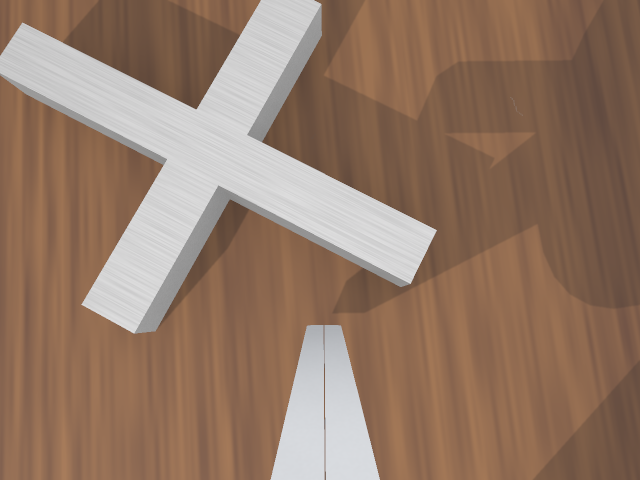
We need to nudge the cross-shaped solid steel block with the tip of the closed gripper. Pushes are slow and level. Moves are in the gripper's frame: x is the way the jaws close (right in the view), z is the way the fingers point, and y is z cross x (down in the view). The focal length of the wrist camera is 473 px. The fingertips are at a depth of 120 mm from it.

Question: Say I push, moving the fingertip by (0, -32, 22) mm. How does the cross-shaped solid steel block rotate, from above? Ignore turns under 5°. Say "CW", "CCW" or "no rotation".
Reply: CCW

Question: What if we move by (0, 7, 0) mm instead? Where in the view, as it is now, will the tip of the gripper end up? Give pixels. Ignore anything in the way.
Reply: (324, 354)
